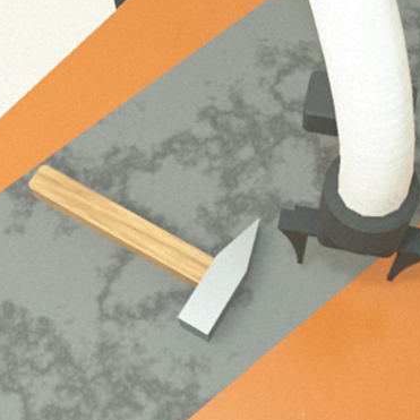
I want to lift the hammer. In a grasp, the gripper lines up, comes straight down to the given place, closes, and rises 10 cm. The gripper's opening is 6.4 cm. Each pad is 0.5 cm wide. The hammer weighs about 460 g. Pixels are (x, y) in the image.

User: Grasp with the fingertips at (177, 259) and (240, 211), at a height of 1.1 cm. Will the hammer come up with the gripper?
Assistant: No.
